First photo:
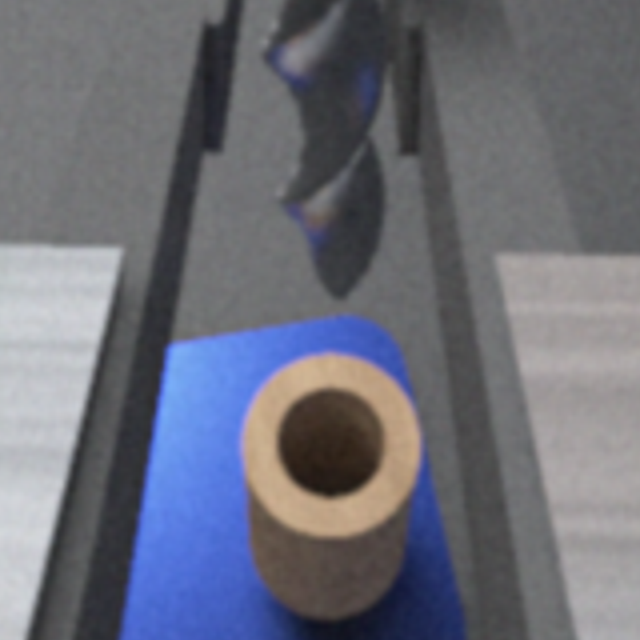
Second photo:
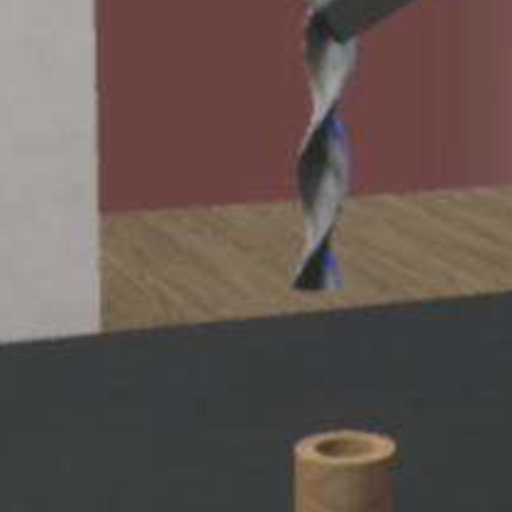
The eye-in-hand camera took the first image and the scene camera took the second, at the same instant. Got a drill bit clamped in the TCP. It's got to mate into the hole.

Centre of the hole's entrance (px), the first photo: [331, 441]
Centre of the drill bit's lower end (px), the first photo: [333, 251]
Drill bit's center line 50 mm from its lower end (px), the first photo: [322, 23]
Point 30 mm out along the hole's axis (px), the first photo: [335, 347]
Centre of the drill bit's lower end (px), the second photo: [316, 287]
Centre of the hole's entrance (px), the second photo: [345, 447]
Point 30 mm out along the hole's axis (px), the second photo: [345, 328]
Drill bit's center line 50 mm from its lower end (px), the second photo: [327, 82]
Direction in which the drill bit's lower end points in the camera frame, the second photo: [-0.08, 0.98, 0.20]
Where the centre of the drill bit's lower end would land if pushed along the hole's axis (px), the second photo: [316, 449]
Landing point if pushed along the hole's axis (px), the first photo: [327, 389]
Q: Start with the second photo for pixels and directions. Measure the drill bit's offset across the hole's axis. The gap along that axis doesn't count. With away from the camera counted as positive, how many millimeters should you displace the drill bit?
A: 1.2 mm
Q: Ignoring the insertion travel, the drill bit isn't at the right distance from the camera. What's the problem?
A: It's too close to the camera.
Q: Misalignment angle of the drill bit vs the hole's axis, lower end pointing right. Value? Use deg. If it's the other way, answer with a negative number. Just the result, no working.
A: -3
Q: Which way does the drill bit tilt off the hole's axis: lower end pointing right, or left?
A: Left
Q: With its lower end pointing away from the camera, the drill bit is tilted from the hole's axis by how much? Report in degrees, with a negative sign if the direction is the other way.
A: 2
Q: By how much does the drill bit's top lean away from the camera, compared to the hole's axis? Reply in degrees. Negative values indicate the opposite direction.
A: -2
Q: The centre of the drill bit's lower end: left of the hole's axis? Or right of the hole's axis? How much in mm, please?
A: Left, 7.0 mm
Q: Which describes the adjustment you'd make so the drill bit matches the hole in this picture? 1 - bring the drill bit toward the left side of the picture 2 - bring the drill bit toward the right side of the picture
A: 2
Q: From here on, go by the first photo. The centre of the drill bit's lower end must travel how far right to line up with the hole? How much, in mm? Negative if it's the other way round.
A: 0.8
